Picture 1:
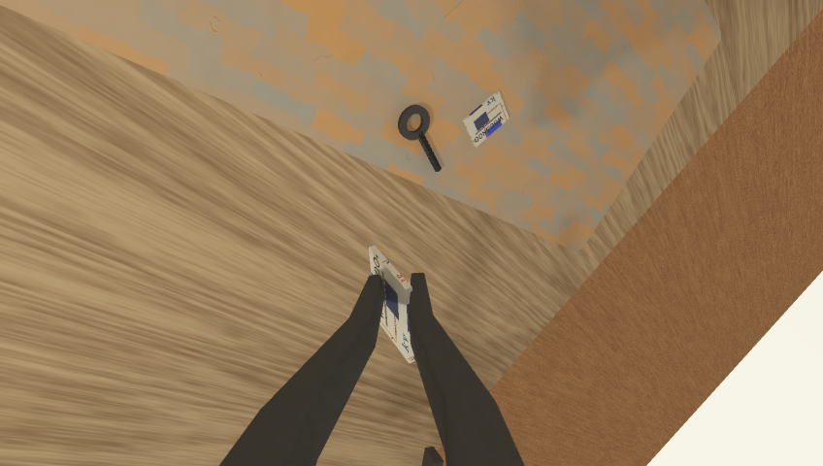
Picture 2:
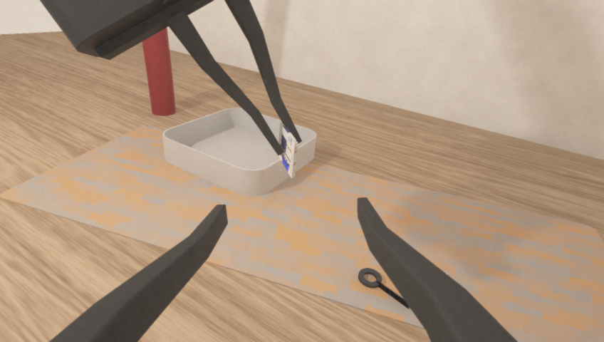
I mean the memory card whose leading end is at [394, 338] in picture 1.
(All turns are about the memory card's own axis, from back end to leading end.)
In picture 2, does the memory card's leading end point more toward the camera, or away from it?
Toward
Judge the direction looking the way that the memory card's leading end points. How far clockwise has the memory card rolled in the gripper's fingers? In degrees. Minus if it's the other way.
-30
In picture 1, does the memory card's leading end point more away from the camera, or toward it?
Away
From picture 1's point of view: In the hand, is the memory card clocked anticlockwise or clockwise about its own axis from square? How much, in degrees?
Anticlockwise, 30 deg
